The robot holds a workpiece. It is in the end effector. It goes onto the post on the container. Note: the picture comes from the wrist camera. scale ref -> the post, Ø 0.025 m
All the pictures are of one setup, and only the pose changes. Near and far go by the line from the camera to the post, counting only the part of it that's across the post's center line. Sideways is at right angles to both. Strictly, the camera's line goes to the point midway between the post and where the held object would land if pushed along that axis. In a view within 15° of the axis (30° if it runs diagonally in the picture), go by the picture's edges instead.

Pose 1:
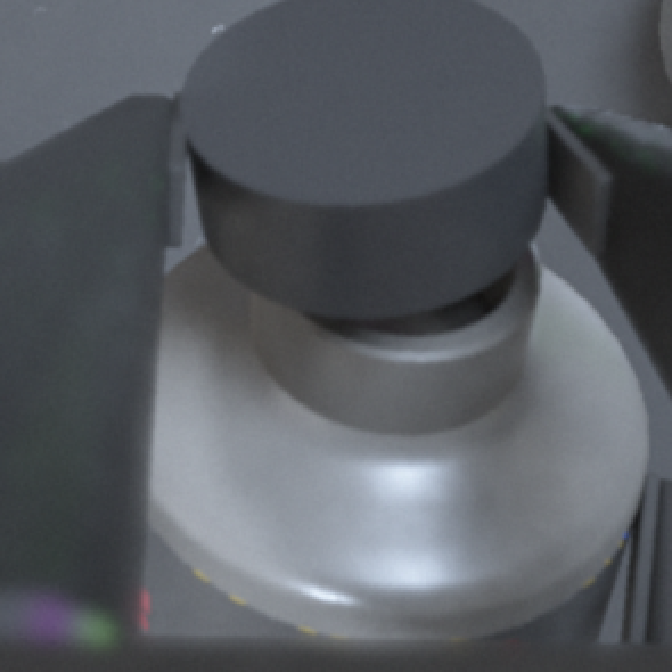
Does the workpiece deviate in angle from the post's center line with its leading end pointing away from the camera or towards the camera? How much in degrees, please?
Away, 2°

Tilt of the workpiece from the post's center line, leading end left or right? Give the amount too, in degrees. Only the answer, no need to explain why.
Right, 10°

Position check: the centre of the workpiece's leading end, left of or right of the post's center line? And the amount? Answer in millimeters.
Left, 3.0 mm
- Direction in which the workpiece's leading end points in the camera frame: [0.13, 0.82, 0.56]
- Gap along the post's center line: 5.9 mm

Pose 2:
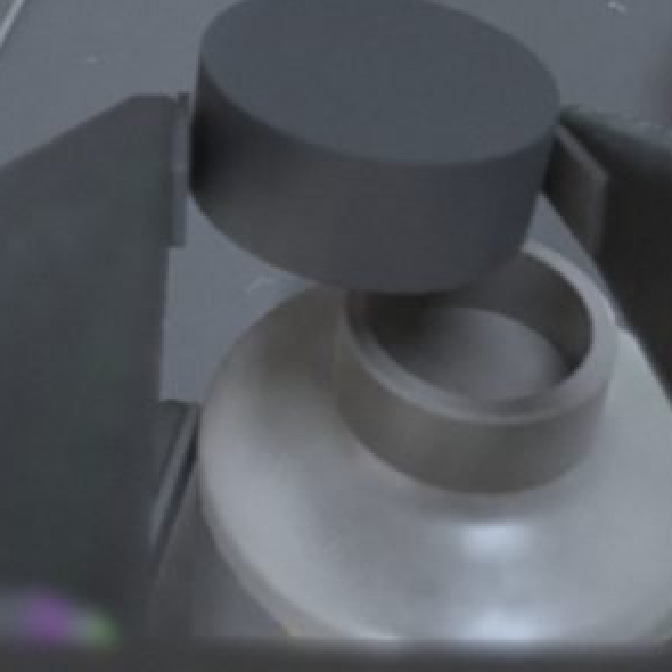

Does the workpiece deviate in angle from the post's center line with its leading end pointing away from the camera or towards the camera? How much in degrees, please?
Towards, 7°

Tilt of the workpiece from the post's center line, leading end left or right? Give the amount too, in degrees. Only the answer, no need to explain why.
Left, 4°

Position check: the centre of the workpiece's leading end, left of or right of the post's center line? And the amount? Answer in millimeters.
Left, 11.8 mm
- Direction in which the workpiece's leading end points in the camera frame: [-0.12, 0.88, 0.45]
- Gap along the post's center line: 14.0 mm

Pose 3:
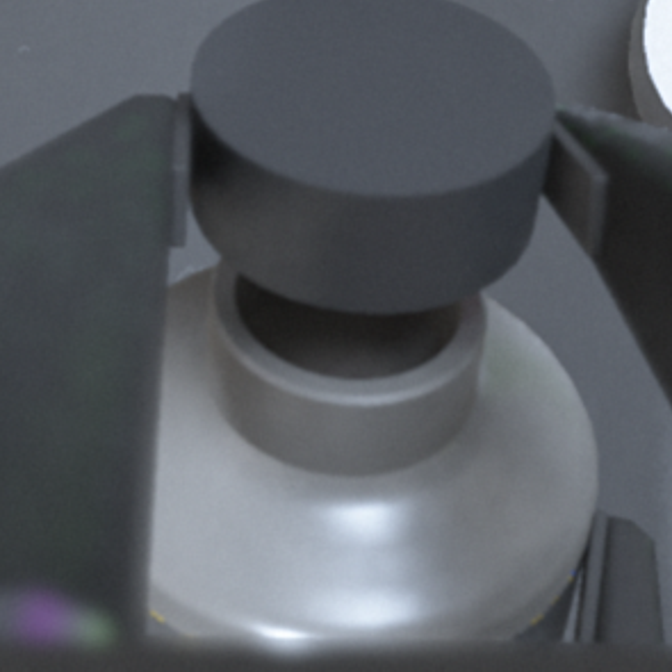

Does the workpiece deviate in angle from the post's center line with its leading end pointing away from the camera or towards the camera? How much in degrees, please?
0°

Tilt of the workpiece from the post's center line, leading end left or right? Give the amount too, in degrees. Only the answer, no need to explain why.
0°

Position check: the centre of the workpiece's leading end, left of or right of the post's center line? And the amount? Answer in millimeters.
Right, 0.2 mm
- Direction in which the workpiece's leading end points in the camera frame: [-0.03, 0.84, 0.55]
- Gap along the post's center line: 11.7 mm

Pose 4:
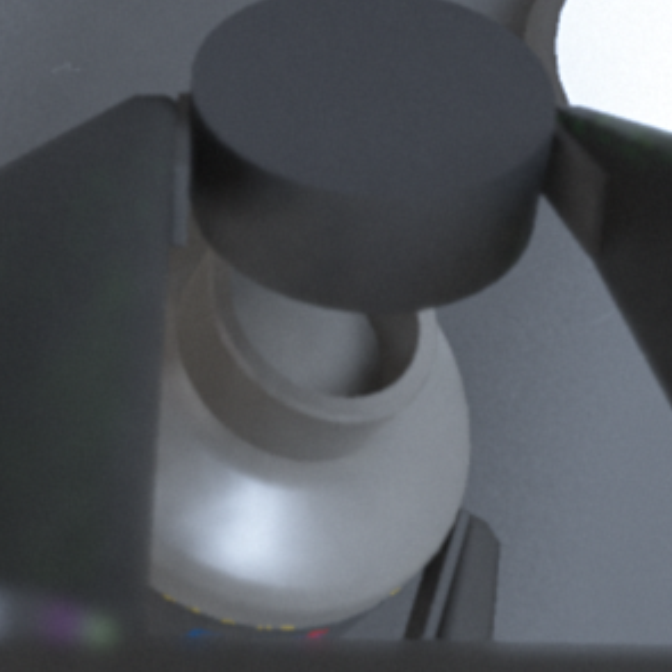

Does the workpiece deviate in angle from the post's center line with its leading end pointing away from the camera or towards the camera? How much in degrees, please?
Towards, 2°

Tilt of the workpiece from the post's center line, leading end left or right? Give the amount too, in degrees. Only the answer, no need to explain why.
Right, 24°

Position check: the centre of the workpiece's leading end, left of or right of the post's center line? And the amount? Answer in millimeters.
Left, 3.7 mm
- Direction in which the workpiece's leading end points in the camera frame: [-0.03, 0.83, 0.55]
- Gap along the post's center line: 23.5 mm

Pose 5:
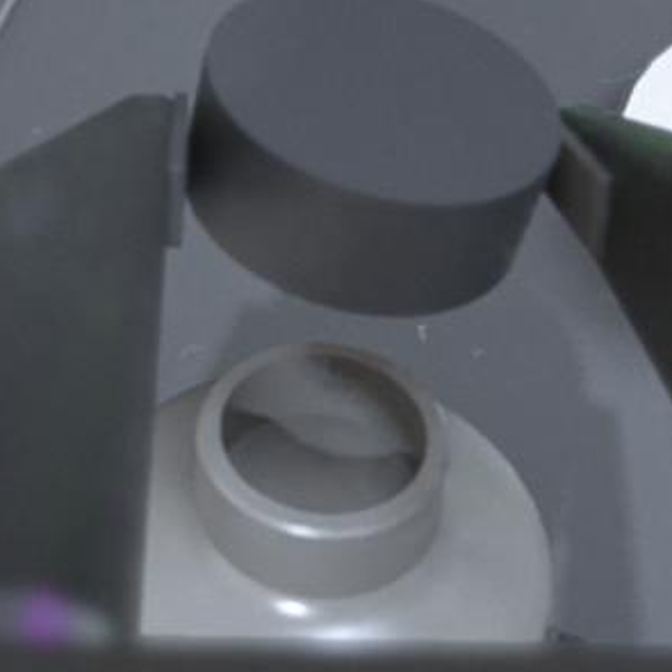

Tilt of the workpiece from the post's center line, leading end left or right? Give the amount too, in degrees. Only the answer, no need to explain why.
Left, 9°

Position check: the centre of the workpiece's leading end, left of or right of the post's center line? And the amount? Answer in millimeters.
Right, 0.4 mm
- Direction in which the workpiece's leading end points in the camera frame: [-0.19, 0.81, 0.55]
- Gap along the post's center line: 32.2 mm

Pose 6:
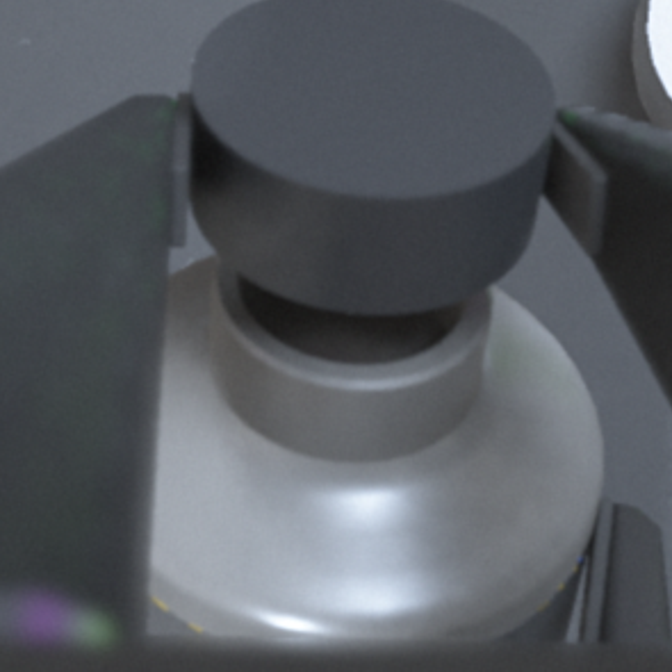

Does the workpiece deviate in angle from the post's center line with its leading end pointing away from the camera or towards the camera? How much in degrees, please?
0°

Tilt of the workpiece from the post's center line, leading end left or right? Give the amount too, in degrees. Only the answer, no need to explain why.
0°

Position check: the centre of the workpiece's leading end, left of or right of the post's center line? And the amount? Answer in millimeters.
0.0 mm
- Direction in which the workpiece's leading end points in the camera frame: [-0.03, 0.83, 0.55]
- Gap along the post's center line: 9.8 mm

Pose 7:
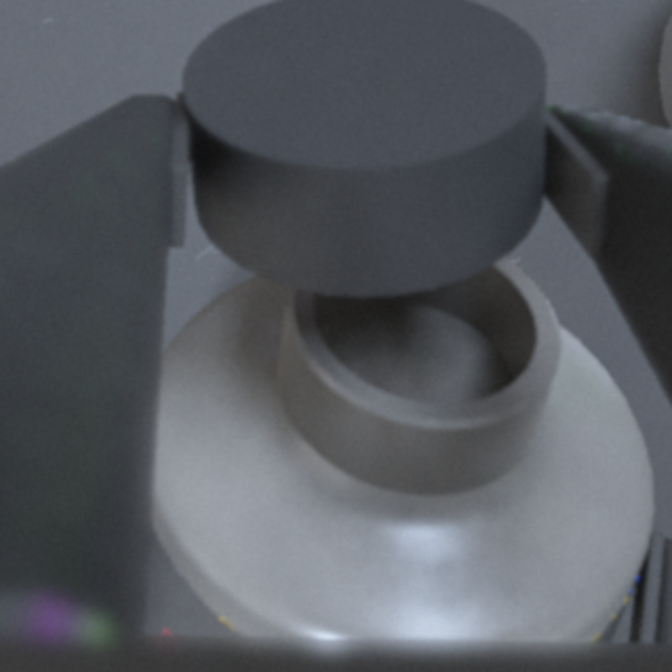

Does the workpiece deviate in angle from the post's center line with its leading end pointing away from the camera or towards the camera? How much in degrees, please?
Towards, 5°

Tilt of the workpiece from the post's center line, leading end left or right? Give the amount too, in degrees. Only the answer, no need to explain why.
Right, 11°

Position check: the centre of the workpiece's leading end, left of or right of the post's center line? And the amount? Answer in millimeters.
Left, 7.1 mm
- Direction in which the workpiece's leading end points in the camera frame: [0.08, 0.88, 0.47]
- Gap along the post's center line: 14.7 mm

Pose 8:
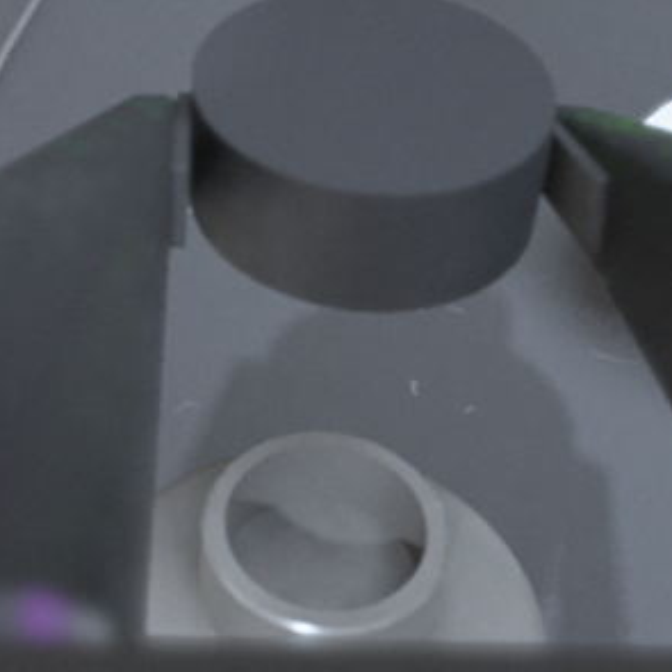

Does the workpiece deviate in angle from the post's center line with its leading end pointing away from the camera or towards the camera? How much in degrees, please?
0°

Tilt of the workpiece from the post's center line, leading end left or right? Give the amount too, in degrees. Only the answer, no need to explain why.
0°

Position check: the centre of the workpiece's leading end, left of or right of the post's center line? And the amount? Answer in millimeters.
Right, 0.1 mm
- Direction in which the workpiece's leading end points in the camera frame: [-0.04, 0.84, 0.55]
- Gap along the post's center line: 43.0 mm
